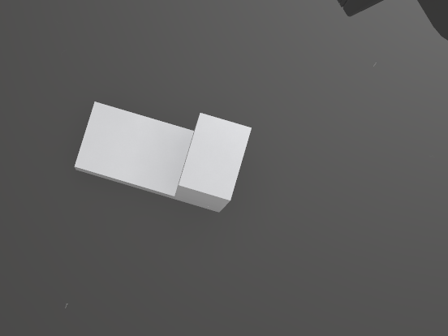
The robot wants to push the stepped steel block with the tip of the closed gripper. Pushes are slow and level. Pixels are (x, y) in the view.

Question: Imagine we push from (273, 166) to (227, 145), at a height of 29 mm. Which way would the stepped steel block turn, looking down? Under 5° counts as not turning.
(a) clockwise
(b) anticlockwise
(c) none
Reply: b
